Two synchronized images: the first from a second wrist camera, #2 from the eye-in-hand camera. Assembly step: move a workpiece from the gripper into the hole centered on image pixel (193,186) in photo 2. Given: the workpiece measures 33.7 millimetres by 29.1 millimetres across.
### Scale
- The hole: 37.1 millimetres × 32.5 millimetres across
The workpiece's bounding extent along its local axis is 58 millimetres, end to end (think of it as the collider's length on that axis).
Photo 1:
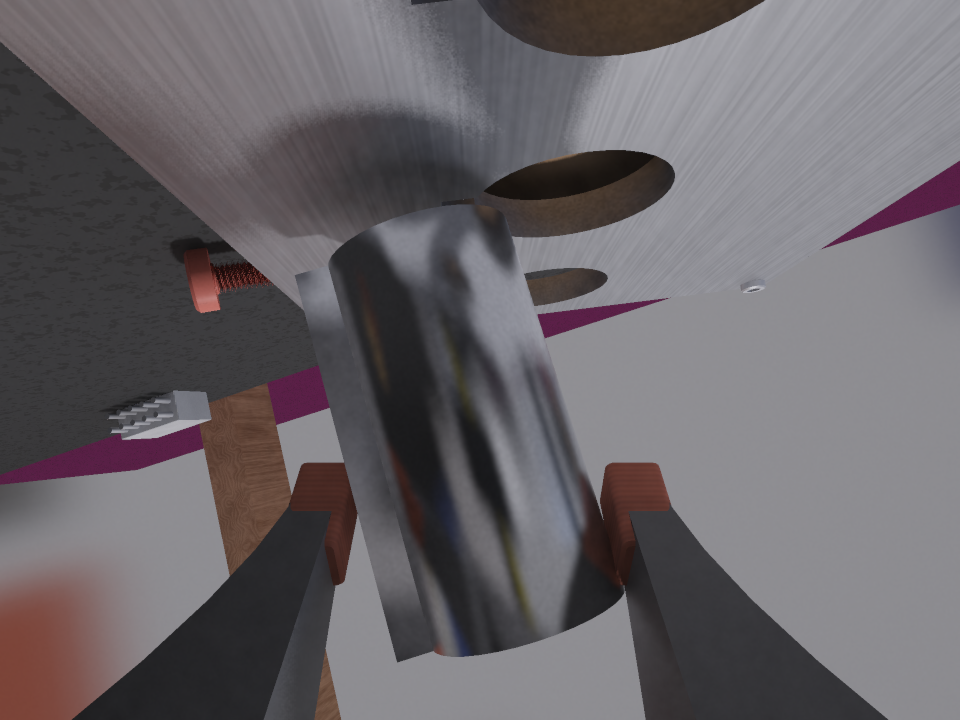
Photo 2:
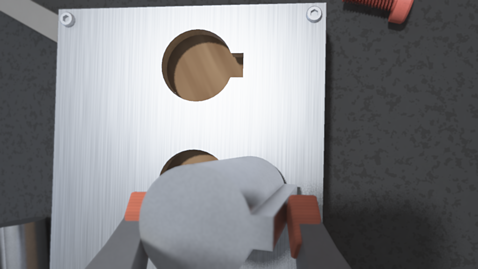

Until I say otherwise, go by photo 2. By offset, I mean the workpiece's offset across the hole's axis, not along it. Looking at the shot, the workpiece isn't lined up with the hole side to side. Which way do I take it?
Left

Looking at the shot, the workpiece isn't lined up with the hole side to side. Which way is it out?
Right

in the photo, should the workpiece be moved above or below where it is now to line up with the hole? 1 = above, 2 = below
1

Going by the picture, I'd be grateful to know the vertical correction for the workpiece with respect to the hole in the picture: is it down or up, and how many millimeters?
Up, 0.9 mm

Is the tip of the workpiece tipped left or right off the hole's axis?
right

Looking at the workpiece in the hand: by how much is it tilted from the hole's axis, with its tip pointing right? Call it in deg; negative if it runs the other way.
9

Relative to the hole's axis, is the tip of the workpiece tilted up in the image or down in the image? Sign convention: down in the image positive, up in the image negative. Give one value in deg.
1

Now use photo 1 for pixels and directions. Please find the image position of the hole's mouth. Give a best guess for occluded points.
[571, 200]

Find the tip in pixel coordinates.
[418, 248]

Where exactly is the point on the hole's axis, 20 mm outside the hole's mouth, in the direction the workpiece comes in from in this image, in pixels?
[590, 320]

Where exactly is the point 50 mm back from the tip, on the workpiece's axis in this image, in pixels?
[512, 561]

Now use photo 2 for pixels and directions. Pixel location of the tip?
[250, 190]

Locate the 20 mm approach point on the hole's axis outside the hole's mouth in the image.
[180, 193]

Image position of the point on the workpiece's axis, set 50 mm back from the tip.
[204, 218]

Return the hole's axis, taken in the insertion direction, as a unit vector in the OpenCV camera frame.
[0.11, 0.02, 0.99]

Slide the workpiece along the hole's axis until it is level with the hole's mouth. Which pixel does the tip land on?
[251, 189]

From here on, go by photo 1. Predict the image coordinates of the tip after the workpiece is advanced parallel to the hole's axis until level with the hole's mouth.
[415, 218]

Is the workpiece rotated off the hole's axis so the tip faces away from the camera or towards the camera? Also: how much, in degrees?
towards, 1°

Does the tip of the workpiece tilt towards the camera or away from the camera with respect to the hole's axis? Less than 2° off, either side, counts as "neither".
neither
